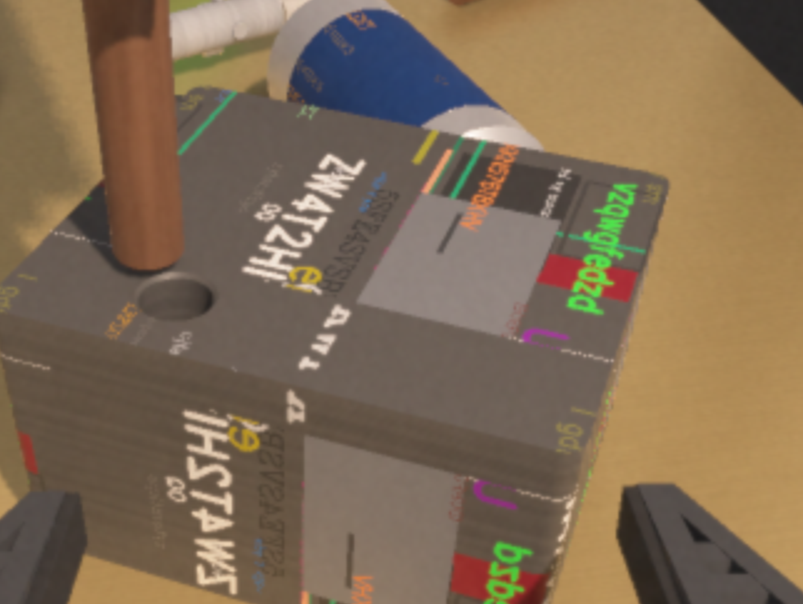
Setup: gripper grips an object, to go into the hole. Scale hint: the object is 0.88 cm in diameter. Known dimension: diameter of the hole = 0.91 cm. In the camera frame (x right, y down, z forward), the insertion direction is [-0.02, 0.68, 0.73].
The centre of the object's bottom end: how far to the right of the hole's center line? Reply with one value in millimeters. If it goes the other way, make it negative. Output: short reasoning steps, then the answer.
Tip at (148, 246), hole at (175, 296)
Gap along the axis ≈ 2.7 mm
Pushed straight in, it lands at (150, 265)
Its miss has a component of 22.4 px left
Scale that way ≈ 8.25 px/mm
Offset = 22.4 / 8.25 = 2.7 mm
Answer: -2.7
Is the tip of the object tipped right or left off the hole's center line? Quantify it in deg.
0°
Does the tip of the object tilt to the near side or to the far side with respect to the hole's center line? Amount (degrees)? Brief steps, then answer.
If it were straight, the object would be seen about 58° from end-on
It's seen about 52° from end-on
Its rear end leans 58 - 52 = 6° to the near side, so its tip points to the far side
Answer: 6° to the far side
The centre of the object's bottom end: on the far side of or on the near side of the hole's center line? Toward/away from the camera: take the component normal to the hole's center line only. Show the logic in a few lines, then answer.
Tip at (148, 246), hole at (175, 296)
Gap along the axis ≈ 2.7 mm
Pushed straight in, it lands at (150, 265)
Its miss has a component of 31.8 px to the far side
Scale that way ≈ 4.7 px/mm
Offset = 31.8 / 4.7 = 6.8 mm
Answer: Far side
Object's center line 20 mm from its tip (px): (134, 95)
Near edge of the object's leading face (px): (150, 269)
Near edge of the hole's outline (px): (178, 318)
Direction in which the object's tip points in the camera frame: [-0.04, 0.61, 0.79]
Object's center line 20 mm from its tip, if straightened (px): (132, 87)
